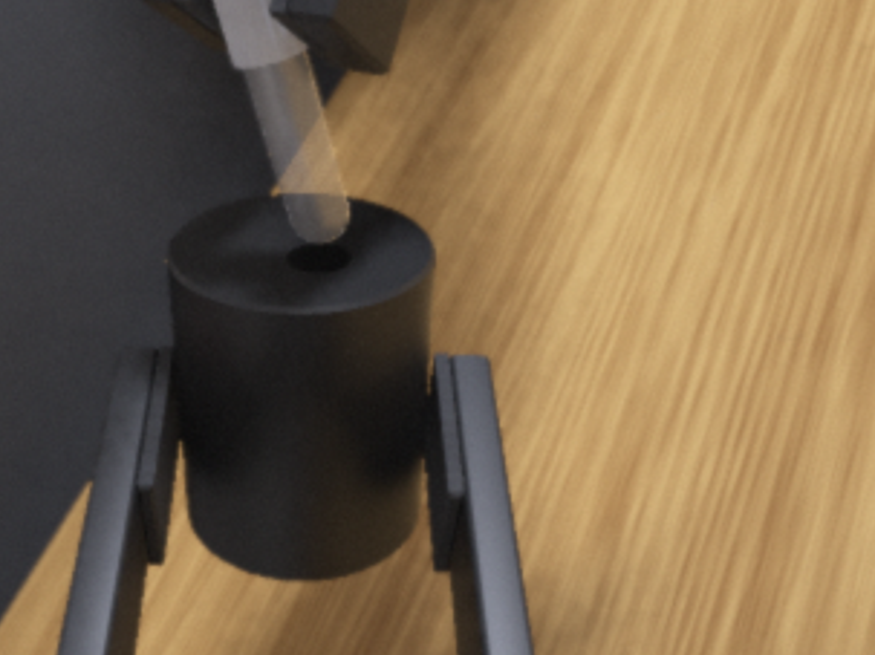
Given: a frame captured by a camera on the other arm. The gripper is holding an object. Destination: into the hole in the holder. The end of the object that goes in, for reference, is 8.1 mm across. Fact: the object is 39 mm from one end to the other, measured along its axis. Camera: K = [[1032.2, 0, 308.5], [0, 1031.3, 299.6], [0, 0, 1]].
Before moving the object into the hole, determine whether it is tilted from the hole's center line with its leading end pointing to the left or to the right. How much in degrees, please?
15.0° right
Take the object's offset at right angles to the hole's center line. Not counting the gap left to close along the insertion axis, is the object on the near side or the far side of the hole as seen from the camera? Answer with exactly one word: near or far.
near
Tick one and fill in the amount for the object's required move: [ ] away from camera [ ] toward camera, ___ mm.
Away from camera, 1 mm
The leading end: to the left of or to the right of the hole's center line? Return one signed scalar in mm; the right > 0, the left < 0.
1
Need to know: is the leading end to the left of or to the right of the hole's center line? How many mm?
1 mm right
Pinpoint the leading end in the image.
(326, 239)
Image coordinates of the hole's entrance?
(318, 257)
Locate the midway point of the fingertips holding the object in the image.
(263, 38)
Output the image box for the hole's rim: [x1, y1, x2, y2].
[285, 243, 351, 273]
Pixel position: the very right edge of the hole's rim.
(351, 257)
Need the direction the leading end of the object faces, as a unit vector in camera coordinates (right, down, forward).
[0.26, 0.85, 0.45]
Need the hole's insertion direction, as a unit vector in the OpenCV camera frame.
[0.01, 0.88, 0.48]
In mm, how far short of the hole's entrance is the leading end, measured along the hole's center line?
4 mm
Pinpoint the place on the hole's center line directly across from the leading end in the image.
(318, 234)
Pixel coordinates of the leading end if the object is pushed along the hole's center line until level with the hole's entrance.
(326, 262)
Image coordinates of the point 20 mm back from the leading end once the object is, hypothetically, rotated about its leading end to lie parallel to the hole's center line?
(327, 96)
